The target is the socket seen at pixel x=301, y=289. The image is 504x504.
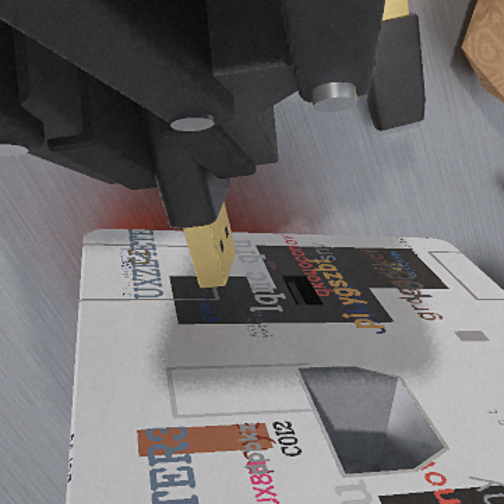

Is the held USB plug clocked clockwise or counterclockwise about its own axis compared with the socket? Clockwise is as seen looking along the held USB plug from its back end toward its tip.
clockwise

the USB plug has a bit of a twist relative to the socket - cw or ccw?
cw

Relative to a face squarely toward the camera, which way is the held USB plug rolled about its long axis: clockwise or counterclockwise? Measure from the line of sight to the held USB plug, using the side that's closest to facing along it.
clockwise

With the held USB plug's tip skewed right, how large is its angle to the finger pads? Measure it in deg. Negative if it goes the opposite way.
0

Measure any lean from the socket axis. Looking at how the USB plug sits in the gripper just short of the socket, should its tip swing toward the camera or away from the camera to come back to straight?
Its tip should swing 5° toward the camera.

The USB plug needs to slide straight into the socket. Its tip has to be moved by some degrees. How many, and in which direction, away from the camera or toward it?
5 degrees, toward the camera.

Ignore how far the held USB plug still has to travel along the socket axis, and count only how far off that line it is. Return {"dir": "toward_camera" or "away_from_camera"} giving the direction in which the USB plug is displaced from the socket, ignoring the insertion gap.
{"dir": "toward_camera"}

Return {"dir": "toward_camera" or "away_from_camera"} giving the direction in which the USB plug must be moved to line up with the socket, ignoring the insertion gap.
{"dir": "away_from_camera"}

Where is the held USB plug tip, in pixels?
[218, 270]

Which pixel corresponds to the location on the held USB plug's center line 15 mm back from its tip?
[197, 188]

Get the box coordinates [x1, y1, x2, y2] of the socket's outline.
[281, 275, 324, 305]

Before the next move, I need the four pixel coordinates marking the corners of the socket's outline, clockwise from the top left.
[281, 275], [306, 275], [324, 305], [296, 305]

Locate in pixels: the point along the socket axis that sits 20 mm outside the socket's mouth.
[316, 183]

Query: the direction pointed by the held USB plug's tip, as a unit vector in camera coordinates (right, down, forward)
[0.15, 0.83, 0.53]

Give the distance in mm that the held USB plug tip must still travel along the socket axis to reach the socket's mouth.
4.6 mm

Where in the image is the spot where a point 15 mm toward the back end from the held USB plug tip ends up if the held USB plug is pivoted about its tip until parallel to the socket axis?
[224, 185]

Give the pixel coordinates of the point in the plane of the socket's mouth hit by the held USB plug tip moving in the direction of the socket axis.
[217, 294]

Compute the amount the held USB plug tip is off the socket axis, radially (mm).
15.9 mm
